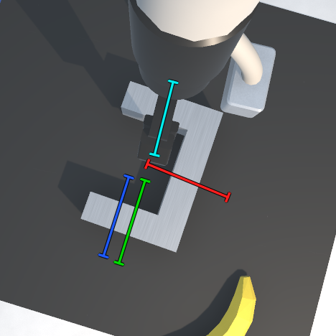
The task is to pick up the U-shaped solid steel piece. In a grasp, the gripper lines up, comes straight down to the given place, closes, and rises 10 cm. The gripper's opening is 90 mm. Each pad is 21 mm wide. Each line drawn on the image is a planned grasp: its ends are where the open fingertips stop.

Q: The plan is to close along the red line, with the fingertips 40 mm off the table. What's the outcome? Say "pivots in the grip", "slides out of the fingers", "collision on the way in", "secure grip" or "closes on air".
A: closes on air
